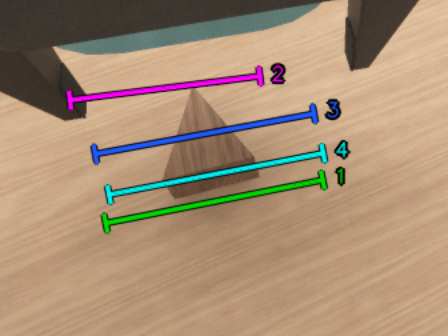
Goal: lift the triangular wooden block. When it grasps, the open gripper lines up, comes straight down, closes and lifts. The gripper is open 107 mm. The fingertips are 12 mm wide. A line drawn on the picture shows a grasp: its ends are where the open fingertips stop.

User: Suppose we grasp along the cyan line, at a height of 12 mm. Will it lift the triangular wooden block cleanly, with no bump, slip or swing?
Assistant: Yes.
